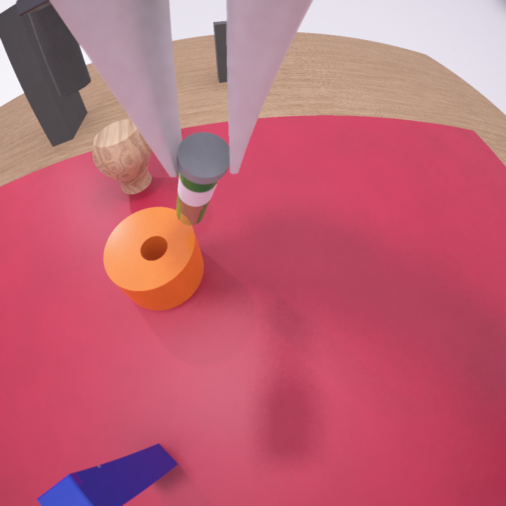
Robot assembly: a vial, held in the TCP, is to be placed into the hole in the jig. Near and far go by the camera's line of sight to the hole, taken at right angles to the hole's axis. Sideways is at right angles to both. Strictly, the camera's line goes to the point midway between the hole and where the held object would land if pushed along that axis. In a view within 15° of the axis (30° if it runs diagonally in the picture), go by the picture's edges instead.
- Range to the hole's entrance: 15.7 cm
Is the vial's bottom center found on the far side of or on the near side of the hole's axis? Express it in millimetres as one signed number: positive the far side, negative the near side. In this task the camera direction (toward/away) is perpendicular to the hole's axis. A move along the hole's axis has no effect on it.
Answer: 4.3
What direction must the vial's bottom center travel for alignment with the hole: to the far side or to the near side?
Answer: Near side
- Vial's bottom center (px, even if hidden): (190, 212)
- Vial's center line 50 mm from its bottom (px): (200, 169)
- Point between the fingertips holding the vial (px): (205, 162)
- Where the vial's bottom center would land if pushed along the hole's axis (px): (193, 223)
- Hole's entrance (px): (153, 248)
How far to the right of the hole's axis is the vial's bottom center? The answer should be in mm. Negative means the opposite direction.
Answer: 27.3
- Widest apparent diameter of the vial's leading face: 25 px
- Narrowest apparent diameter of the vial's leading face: 24 px
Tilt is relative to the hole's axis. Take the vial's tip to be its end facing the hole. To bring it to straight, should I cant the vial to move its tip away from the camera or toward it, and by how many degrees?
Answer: Tip toward the camera, 25°
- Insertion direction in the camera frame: [0.01, 0.49, 0.87]
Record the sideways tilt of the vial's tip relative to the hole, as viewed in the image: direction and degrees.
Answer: Left, 7°
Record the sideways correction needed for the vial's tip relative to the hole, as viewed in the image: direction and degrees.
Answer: Right, 7°
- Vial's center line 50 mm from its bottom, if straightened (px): (169, 139)
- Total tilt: 26°
